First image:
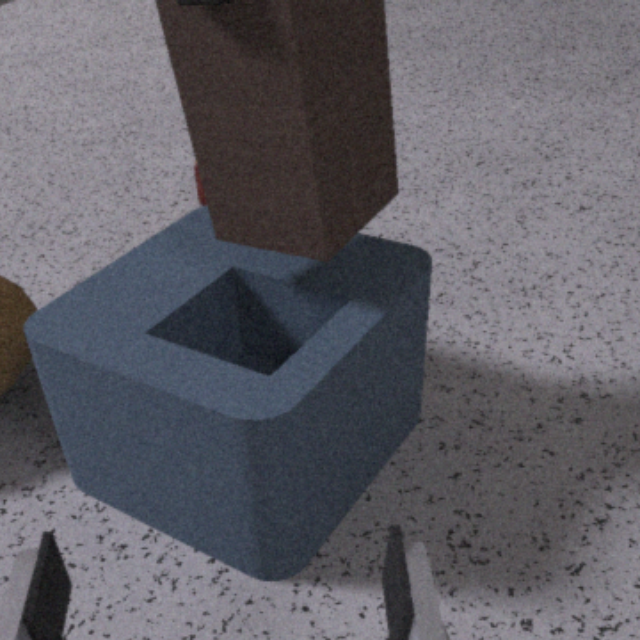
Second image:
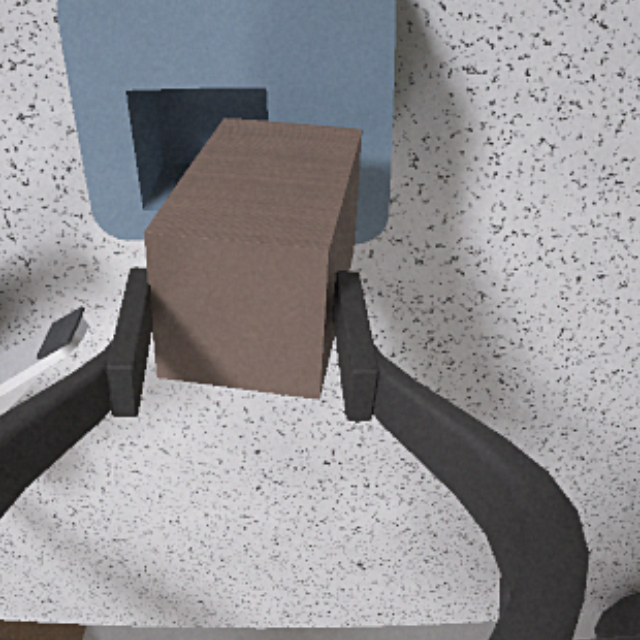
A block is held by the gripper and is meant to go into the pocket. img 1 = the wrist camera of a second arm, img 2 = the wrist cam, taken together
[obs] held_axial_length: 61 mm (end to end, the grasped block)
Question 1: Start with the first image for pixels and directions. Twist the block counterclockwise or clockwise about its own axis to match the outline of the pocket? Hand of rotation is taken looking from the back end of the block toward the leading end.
counterclockwise
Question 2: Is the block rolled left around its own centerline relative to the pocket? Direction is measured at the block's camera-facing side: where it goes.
yes
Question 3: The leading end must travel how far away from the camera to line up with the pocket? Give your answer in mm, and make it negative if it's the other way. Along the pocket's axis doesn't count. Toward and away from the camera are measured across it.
-19.6
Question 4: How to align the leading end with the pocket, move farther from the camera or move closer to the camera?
closer
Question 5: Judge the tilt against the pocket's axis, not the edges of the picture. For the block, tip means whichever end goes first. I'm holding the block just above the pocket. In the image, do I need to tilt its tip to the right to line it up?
No
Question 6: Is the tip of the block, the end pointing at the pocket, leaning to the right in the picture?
Yes
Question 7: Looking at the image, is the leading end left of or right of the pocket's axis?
right
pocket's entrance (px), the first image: [249, 315]
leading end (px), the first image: [307, 217]
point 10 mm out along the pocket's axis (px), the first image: [246, 279]
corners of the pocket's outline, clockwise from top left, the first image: [144, 333], [233, 266], [352, 298], [270, 376]
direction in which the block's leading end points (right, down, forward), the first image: [0.19, 0.73, 0.66]
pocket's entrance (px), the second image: [201, 151]
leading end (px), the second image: [291, 185]
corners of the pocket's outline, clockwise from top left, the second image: [125, 90], [266, 87], [272, 211], [143, 210]
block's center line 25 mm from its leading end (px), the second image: [272, 231]
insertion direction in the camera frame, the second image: [0.13, -0.66, 0.74]
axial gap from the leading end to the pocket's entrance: 15.5 mm
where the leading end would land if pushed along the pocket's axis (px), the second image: [295, 157]
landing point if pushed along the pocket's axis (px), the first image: [309, 271]
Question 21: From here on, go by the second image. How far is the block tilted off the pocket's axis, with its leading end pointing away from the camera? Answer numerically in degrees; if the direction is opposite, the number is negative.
+2.6
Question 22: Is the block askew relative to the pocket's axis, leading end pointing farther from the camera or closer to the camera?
farther
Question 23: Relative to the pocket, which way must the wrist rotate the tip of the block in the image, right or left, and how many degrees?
Left, 6.3 degrees
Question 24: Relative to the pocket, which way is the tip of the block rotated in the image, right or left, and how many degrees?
Right, 6.3 degrees
